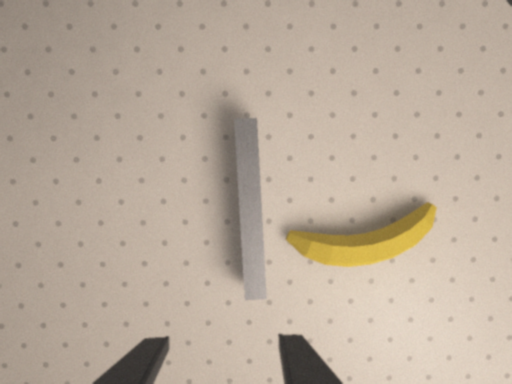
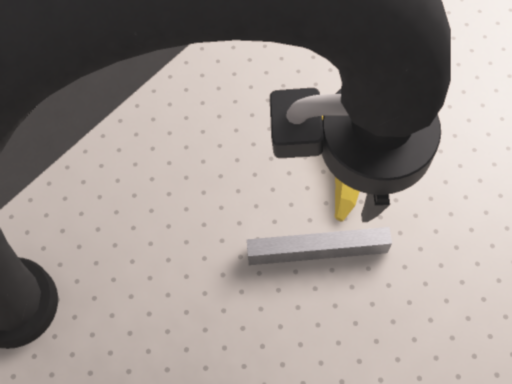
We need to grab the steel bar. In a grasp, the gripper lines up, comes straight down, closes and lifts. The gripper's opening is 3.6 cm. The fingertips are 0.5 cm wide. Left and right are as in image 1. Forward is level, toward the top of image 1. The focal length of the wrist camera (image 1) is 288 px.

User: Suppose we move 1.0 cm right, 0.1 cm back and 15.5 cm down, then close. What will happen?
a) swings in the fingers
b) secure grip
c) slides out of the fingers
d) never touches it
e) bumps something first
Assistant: b
